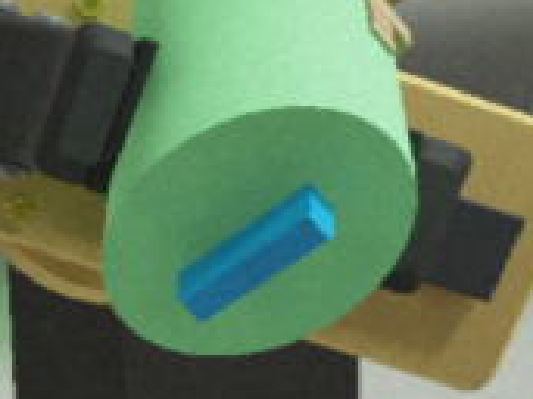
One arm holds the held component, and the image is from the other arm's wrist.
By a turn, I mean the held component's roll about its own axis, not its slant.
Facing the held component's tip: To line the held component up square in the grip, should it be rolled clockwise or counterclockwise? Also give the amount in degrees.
28 deg counterclockwise
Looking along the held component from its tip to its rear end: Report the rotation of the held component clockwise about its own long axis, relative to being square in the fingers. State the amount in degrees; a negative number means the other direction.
28
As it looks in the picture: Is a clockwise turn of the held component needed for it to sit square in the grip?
no
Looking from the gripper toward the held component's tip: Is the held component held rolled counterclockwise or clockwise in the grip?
counterclockwise
